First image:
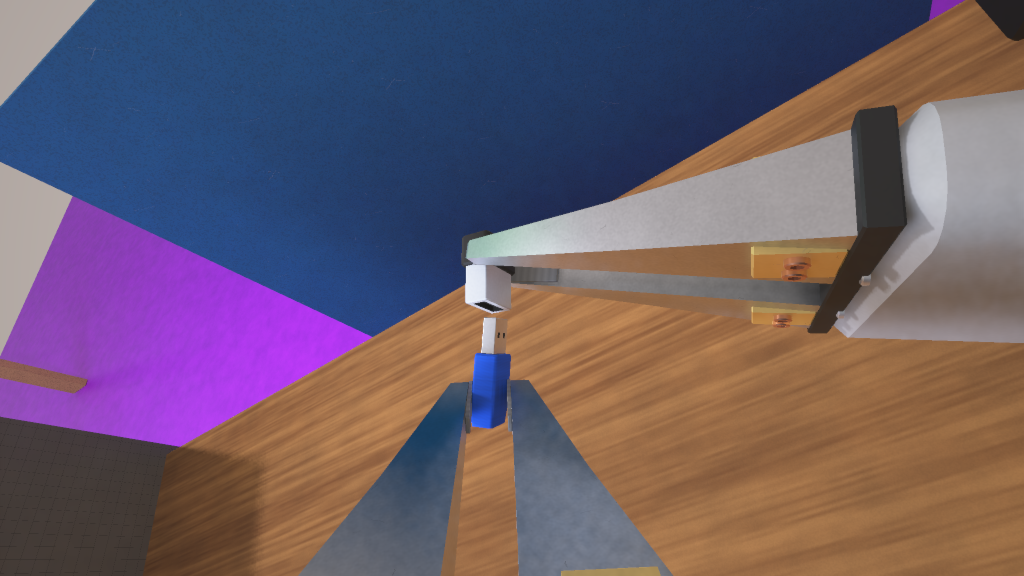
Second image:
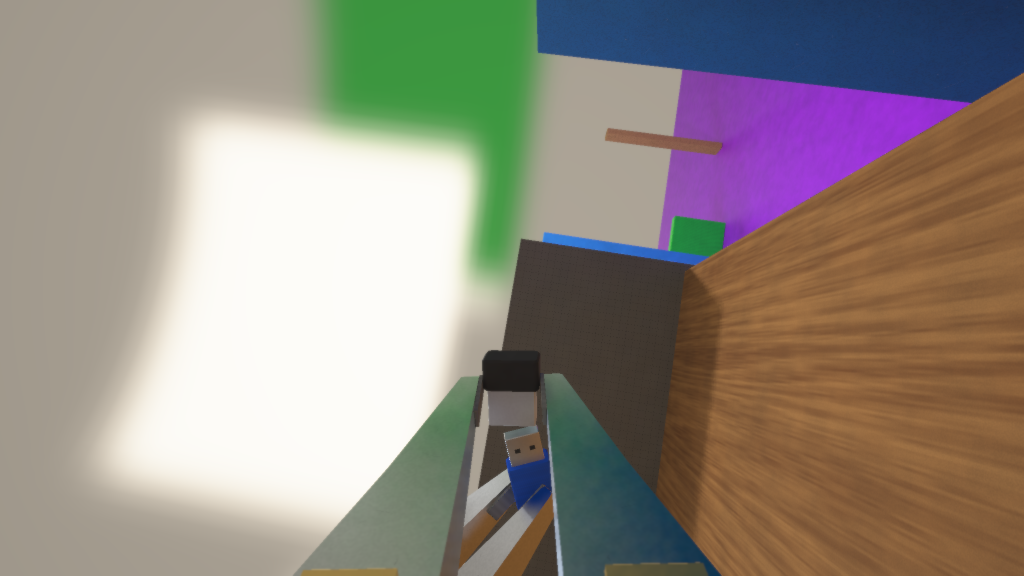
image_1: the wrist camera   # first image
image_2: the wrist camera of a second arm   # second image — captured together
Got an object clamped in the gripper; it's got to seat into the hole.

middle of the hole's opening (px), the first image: (489, 306)
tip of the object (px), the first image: (496, 318)
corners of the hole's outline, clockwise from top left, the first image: (472, 303), (484, 301), (504, 309), (492, 311)
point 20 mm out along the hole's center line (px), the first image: (489, 365)
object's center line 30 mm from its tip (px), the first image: (489, 407)
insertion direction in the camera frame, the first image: [-0.02, -0.95, 0.32]
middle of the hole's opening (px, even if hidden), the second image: (513, 420)
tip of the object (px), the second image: (520, 432)
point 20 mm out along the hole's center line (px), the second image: (514, 472)
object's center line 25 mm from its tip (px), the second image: (534, 487)
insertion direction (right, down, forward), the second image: [-0.03, -0.98, -0.19]
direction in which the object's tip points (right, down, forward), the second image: [-0.20, -0.91, -0.35]
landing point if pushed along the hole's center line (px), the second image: (520, 422)
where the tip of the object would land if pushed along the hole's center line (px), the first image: (496, 308)

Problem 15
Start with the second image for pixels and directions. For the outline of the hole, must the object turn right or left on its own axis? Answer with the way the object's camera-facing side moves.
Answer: left

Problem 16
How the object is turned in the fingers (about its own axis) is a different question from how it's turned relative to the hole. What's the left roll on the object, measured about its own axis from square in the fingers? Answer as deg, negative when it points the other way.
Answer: +19

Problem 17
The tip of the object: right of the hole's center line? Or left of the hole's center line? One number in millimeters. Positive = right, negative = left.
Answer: +3

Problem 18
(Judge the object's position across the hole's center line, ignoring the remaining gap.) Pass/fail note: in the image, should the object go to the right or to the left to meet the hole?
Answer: To the left

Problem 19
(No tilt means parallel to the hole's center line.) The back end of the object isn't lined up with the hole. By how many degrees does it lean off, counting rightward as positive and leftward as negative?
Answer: +10°

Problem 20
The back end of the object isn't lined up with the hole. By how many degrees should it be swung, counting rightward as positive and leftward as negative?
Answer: -10°

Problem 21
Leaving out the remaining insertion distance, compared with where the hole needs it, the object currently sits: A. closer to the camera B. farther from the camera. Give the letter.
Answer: A

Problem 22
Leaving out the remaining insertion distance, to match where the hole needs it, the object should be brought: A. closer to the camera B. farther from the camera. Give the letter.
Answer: B

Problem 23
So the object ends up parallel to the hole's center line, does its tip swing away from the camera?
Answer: yes
